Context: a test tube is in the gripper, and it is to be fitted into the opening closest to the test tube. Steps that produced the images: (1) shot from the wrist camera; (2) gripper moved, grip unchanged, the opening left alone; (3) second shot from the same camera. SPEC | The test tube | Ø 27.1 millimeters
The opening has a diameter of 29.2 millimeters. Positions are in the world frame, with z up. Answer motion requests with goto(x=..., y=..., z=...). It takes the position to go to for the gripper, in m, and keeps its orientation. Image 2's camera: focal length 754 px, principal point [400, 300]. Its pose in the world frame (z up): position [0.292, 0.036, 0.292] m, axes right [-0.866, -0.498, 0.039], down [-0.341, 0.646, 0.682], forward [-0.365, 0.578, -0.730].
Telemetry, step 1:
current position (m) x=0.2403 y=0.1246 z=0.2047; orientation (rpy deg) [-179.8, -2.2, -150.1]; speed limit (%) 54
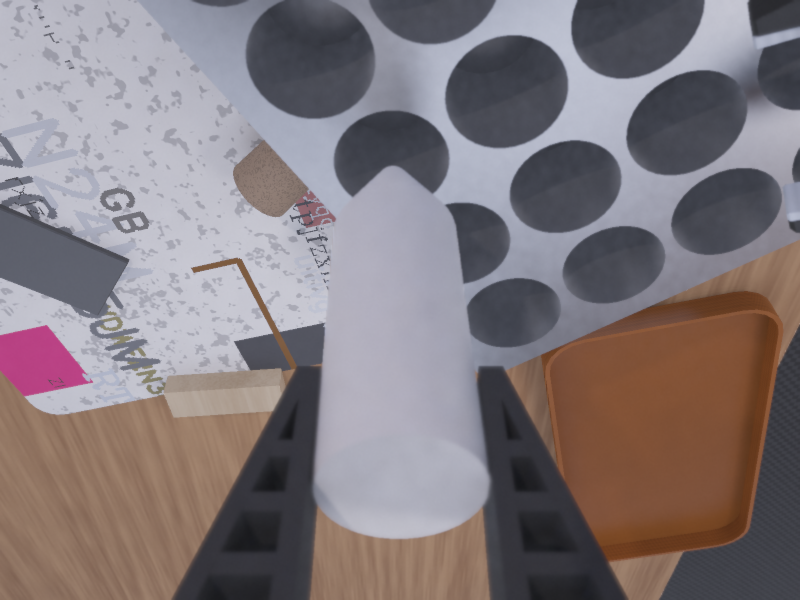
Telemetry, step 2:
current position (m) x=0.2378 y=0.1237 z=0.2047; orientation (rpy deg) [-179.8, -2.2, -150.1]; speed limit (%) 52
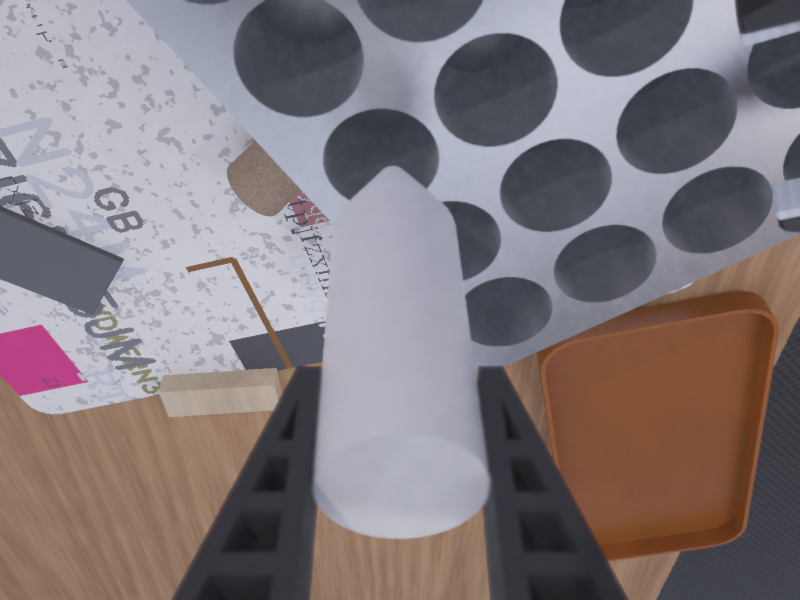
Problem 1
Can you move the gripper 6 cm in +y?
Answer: goto(x=0.2378, y=0.1837, z=0.2047)
